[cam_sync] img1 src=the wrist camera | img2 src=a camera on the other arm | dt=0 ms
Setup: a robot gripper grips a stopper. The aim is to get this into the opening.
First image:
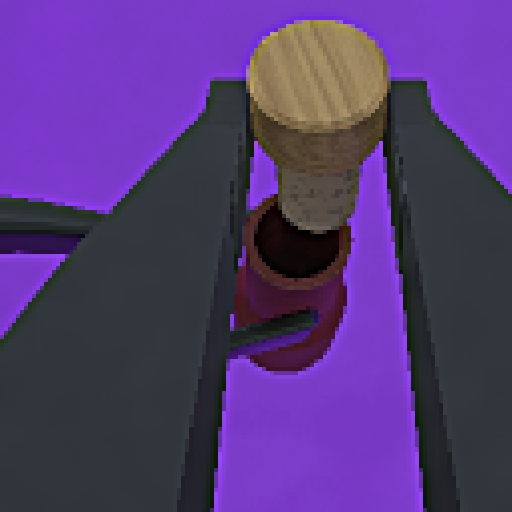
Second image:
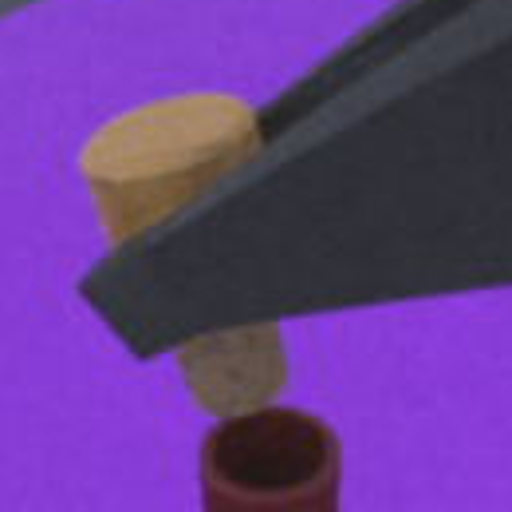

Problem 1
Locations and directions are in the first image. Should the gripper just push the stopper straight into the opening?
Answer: Not yet. Tilt the stopper's tail end 5° right and 11° towards the camera, pivoting on its tip. Move the stopper 3 mm left and 6 mm towards the camera. Then push it straight in.
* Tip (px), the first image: (318, 197)
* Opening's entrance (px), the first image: (297, 238)
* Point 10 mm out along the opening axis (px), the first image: (300, 223)
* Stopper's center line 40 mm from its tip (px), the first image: (318, 70)
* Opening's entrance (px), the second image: (269, 449)
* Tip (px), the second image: (239, 383)
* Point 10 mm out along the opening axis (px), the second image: (269, 395)
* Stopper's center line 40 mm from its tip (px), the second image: (163, 128)
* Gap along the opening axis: 8 mm
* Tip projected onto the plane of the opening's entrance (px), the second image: (240, 424)
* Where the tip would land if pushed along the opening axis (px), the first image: (316, 209)
